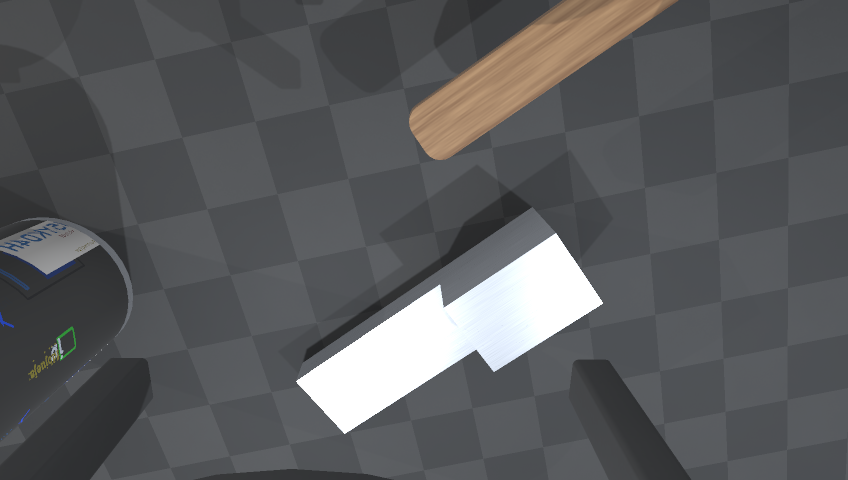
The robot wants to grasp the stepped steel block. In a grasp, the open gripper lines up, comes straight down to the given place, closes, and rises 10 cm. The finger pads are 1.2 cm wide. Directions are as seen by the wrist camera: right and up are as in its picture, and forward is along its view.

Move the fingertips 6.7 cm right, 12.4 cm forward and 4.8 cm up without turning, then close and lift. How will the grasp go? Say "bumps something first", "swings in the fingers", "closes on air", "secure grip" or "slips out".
slips out

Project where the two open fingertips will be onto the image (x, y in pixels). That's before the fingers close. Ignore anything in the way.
(426, 210) and (638, 213)

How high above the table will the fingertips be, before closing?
0.9 cm

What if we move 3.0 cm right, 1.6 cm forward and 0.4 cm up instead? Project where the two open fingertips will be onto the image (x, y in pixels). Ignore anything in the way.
(289, 347) and (659, 348)
